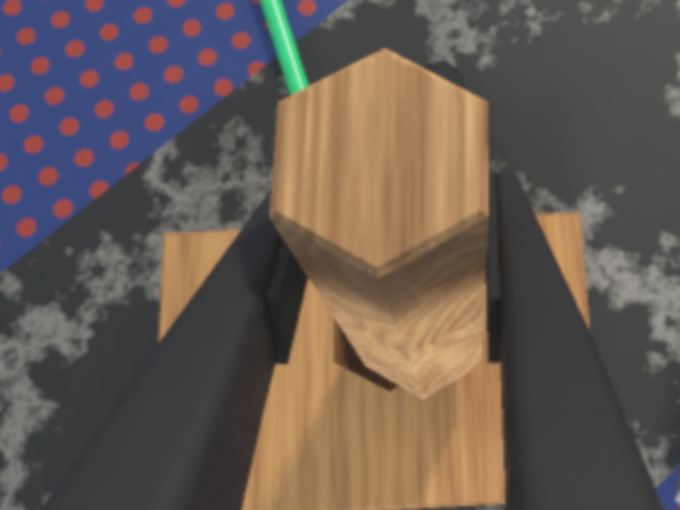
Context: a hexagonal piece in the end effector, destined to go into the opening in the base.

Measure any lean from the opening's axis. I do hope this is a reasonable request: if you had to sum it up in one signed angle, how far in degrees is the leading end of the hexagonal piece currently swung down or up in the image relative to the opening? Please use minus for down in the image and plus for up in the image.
-3°
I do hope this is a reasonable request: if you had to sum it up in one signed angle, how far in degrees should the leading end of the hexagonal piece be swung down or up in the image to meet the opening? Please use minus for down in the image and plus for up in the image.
+3°
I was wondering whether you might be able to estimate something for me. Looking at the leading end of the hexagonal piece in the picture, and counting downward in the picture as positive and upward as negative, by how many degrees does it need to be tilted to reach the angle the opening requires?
-3°
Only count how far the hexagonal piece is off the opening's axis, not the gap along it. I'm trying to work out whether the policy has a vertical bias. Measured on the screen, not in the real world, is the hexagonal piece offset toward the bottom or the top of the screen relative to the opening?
Bottom
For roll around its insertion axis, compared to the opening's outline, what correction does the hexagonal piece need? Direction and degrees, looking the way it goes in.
Counterclockwise 3°
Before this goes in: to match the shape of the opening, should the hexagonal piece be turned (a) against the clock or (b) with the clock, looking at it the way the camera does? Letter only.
a
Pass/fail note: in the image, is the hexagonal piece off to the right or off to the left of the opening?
Off to the right
